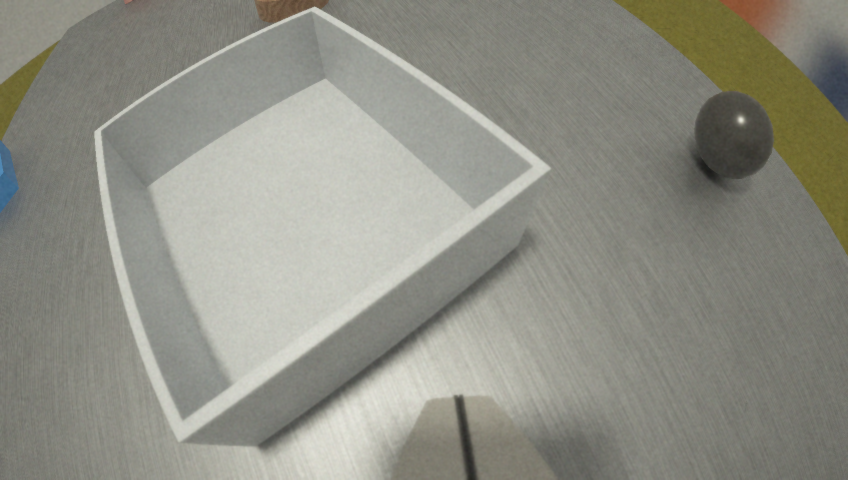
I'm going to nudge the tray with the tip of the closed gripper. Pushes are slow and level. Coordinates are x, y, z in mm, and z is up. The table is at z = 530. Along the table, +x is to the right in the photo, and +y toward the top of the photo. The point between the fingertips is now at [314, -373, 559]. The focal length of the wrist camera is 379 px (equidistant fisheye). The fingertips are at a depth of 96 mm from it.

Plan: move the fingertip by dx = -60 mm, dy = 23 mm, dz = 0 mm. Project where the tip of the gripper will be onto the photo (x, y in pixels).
[258, 322]

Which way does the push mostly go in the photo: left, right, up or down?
left

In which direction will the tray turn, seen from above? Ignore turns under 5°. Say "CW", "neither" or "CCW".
CW
